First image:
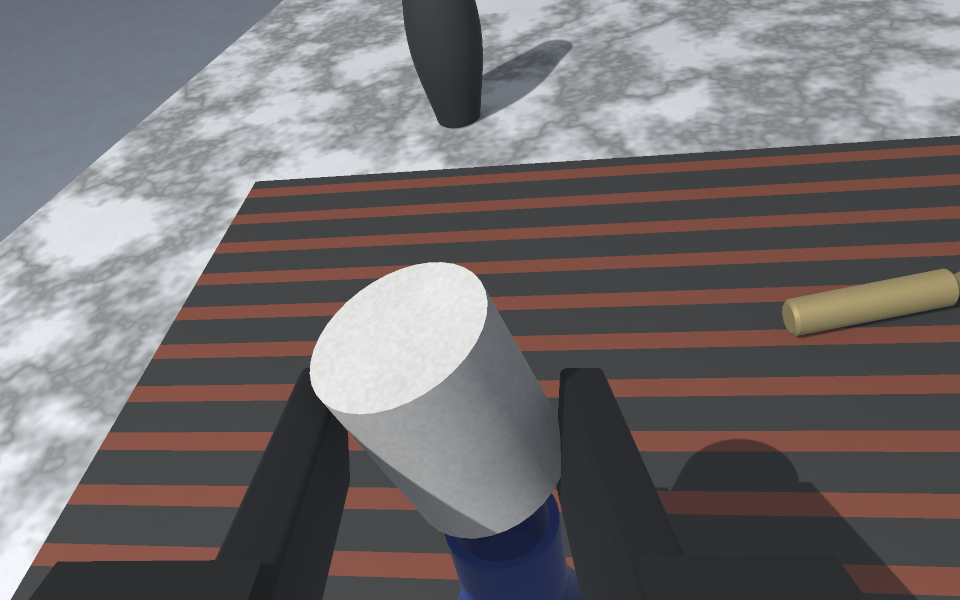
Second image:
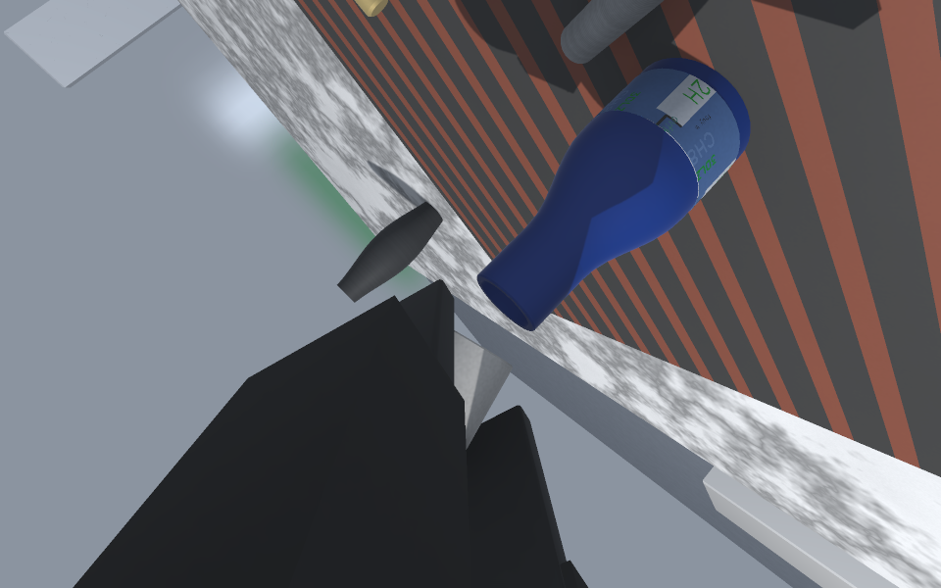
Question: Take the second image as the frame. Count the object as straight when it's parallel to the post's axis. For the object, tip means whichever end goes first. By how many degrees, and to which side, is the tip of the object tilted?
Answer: 14° to the left
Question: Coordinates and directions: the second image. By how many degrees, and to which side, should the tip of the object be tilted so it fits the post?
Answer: 14° to the right
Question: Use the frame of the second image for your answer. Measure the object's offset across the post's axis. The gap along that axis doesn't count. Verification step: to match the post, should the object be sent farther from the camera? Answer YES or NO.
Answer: NO
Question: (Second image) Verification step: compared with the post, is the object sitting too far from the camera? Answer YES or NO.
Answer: YES
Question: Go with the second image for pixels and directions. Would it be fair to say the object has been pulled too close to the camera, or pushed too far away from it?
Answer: pushed
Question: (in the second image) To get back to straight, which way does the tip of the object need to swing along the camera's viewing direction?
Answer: Away from the camera
